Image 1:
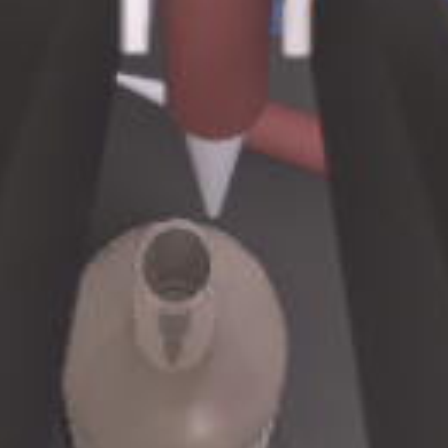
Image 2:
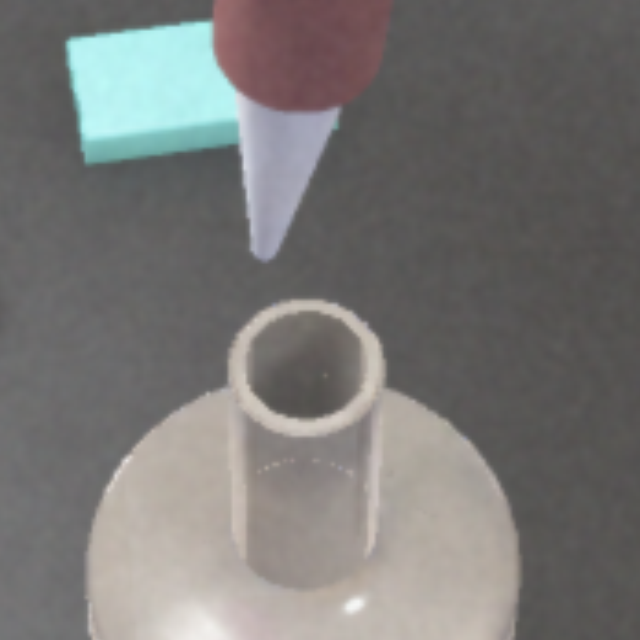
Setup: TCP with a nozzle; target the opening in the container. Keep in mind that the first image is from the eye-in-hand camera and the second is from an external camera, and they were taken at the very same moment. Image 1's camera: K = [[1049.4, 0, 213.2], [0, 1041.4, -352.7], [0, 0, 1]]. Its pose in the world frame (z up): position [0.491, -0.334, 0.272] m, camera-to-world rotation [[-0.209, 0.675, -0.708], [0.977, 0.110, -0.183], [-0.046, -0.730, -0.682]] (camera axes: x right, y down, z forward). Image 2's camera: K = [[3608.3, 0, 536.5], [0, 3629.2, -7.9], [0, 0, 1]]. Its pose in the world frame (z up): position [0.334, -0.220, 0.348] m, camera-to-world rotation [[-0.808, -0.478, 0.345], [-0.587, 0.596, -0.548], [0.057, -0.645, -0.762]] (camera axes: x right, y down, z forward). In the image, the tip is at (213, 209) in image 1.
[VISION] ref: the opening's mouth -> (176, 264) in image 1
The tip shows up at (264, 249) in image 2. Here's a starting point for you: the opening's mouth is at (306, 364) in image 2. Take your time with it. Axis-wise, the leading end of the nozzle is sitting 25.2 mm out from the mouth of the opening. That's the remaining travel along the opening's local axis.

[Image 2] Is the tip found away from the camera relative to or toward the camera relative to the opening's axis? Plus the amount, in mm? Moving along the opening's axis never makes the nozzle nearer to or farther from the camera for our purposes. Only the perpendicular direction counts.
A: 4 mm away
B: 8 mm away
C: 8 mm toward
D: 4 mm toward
D
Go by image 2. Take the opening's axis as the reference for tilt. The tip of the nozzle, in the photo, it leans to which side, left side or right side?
left
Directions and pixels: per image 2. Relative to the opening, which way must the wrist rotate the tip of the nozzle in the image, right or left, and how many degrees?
Right, 5 degrees
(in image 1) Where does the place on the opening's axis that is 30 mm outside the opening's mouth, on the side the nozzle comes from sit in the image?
(179, 184)
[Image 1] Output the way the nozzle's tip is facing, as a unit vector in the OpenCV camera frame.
[-0.01, 0.80, 0.59]
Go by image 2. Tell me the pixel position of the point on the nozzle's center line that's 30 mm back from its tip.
(297, 40)
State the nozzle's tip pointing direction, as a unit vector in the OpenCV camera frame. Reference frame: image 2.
[-0.14, 0.56, 0.81]
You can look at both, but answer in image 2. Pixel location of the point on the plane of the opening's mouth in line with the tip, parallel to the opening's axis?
(266, 402)
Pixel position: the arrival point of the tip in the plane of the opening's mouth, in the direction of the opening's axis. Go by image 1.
(207, 274)
